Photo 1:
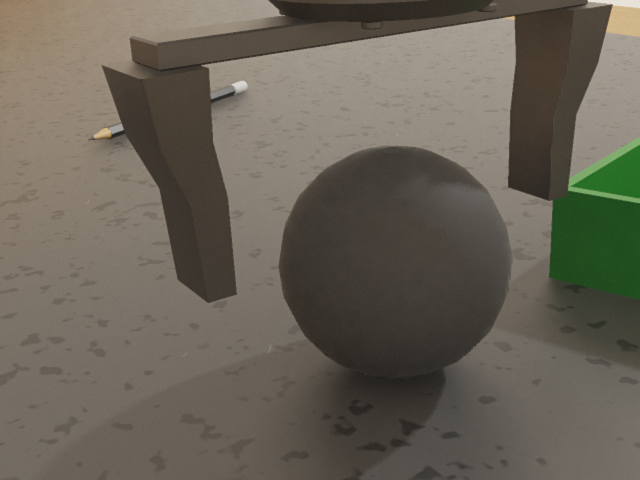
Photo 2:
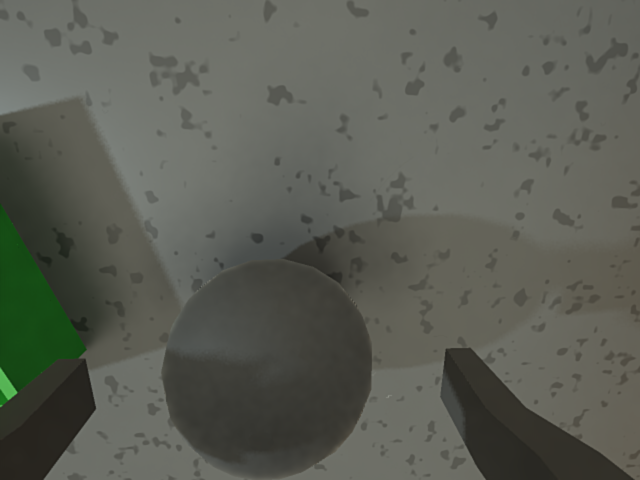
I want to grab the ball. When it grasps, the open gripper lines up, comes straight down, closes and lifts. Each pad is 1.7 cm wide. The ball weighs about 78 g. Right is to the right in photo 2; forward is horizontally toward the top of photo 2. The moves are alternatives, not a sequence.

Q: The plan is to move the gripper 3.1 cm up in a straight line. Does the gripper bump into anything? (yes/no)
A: no

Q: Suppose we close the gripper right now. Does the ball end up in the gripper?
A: Yes
